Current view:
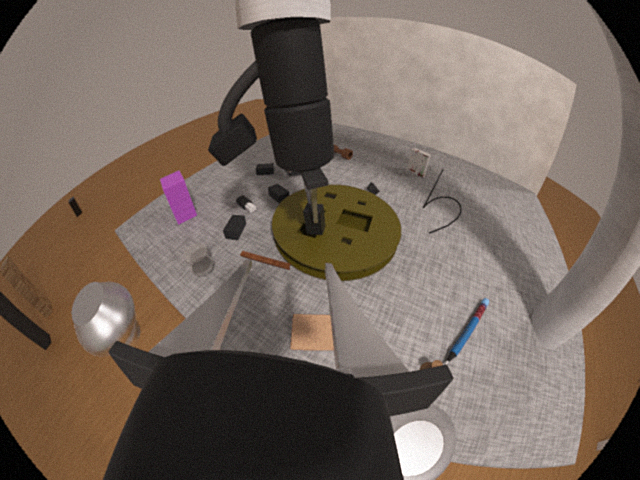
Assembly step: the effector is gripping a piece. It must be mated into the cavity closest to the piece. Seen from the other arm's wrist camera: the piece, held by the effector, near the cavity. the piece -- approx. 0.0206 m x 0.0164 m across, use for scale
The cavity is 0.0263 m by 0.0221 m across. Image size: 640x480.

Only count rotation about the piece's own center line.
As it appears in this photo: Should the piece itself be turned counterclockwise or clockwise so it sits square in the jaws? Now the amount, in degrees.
Counterclockwise, 30.0°

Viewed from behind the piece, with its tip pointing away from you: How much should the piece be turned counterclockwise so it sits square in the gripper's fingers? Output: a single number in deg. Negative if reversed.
30.0
